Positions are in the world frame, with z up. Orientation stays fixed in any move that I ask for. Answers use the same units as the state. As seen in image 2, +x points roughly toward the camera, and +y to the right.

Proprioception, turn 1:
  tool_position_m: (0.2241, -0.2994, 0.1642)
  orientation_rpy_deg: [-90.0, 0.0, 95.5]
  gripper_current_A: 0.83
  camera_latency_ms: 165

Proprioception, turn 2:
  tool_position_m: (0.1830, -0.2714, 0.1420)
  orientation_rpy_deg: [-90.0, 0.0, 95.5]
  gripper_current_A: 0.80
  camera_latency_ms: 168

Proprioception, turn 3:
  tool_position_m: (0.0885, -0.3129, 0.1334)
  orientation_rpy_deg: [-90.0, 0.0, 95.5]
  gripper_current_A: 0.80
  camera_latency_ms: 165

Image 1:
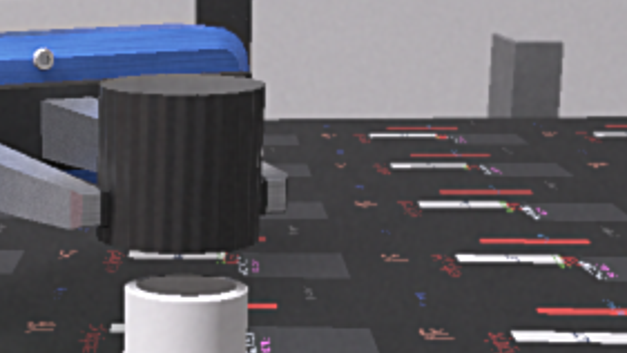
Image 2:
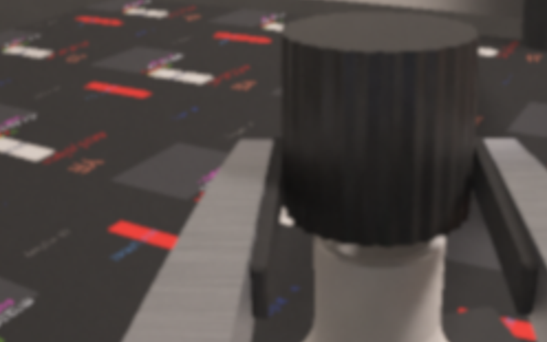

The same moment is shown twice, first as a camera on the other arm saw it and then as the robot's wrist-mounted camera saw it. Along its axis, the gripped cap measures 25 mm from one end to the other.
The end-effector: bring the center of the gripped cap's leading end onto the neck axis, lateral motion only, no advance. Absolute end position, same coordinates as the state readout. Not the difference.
(0.0831, -0.3126, 0.1334)
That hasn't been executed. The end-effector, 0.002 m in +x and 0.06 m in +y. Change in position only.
(0.0020, 0.0600, 0.0000)
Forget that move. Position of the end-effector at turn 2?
(0.1830, -0.2714, 0.1420)
